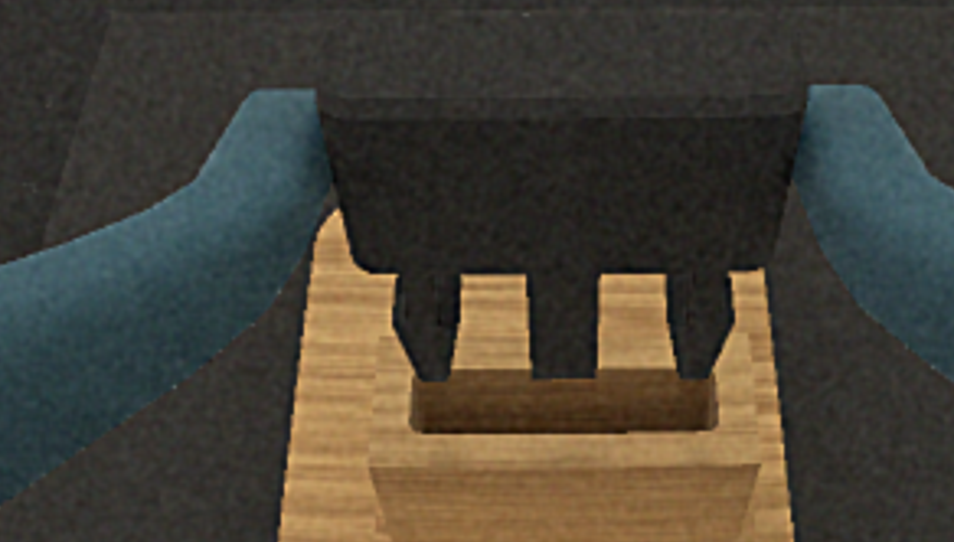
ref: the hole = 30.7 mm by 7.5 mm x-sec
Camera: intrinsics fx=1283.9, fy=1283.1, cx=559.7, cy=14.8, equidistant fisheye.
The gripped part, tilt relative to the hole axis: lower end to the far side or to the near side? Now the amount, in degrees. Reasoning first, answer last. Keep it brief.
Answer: If it were straight, the gripped part would be seen about 30° from end-on
It's seen about 30° from end-on
Its top leans 30 - 30 = 0°
So: 0°
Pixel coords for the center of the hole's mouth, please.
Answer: x=563, y=400
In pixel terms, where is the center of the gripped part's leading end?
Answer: x=563, y=350
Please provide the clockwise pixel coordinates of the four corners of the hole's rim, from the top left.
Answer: x=412, y=367, x=715, y=365, x=720, y=431, x=408, y=433
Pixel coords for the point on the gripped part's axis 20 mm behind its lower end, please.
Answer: x=562, y=227
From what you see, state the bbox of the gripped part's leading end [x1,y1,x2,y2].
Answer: [417, 318, 710, 381]
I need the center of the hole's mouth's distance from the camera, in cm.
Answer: 13.0 cm
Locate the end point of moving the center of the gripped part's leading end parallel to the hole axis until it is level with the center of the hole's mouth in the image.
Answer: x=563, y=400
